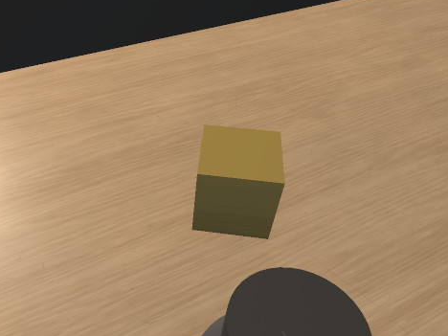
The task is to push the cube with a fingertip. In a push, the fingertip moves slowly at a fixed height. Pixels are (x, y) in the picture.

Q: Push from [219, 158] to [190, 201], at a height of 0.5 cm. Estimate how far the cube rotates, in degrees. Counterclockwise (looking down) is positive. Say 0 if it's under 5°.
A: 53

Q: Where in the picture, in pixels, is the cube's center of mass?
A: [235, 181]

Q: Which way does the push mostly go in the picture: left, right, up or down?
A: down
